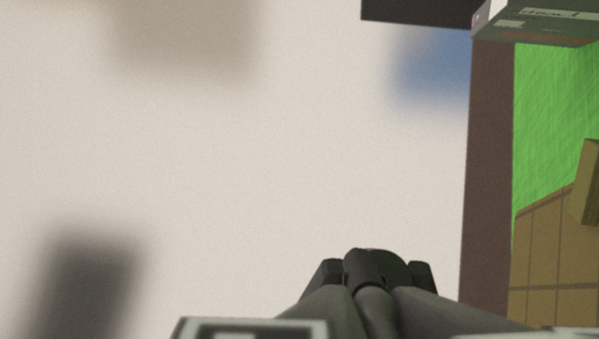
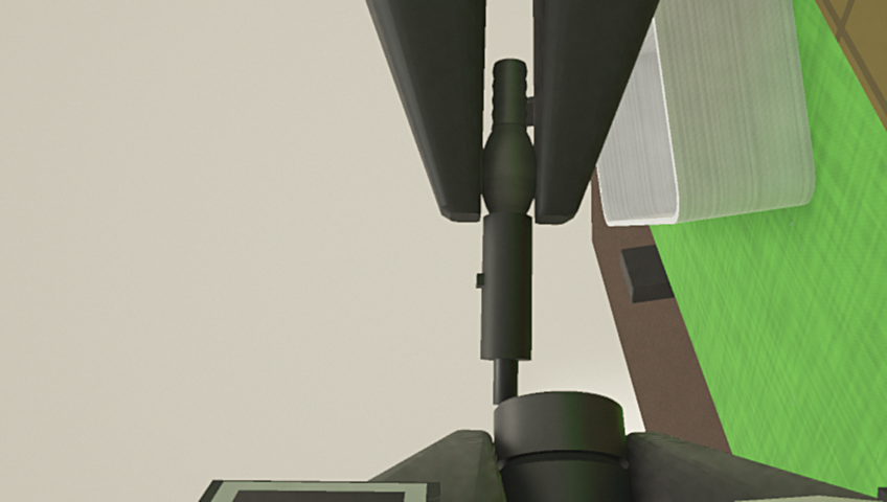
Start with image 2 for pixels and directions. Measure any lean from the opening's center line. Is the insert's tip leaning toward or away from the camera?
It's leaning away from the camera.

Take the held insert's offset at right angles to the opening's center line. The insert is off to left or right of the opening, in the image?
Left

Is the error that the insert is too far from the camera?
Yes

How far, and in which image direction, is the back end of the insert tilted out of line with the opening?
3.0° to the right

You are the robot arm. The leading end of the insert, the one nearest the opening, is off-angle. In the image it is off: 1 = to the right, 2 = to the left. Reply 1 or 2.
2

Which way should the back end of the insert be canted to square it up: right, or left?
It should be canted left.
